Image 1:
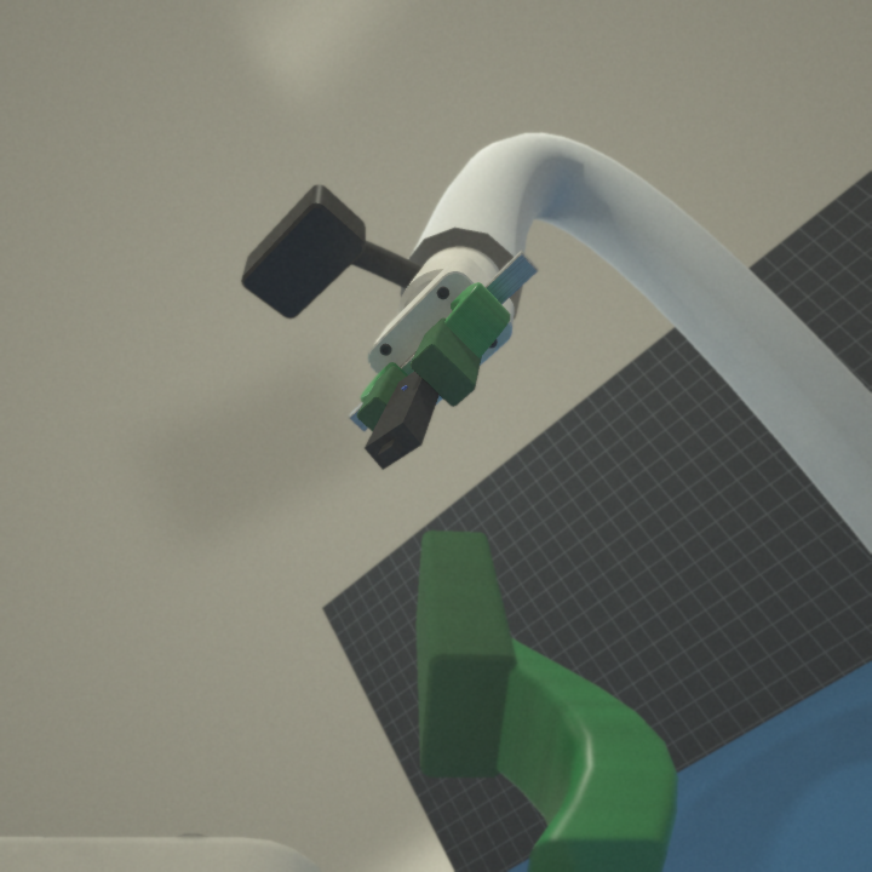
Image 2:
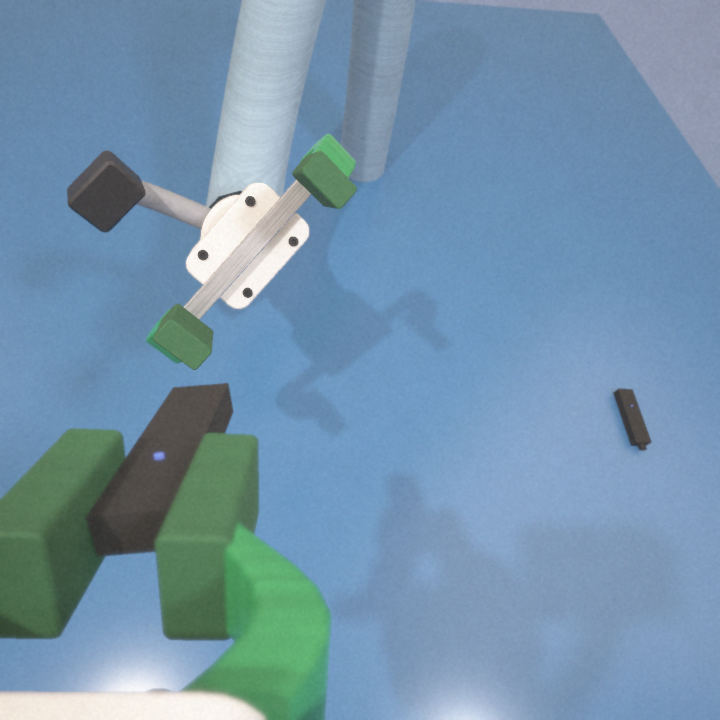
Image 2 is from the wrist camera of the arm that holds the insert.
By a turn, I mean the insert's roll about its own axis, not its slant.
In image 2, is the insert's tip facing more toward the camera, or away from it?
away

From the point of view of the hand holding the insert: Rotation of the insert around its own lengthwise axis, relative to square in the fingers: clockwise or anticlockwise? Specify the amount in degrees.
anticlockwise, 8°

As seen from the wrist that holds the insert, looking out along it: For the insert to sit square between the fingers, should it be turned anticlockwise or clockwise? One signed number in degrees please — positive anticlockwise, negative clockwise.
-8

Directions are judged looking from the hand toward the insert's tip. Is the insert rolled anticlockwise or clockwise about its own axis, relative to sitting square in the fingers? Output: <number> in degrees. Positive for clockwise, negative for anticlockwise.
-8
